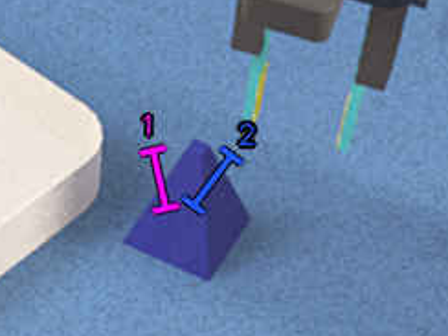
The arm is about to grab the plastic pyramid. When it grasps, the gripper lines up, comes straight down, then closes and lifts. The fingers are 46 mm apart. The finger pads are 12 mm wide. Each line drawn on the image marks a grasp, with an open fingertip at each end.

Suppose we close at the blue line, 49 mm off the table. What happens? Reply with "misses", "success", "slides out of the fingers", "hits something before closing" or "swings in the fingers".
success
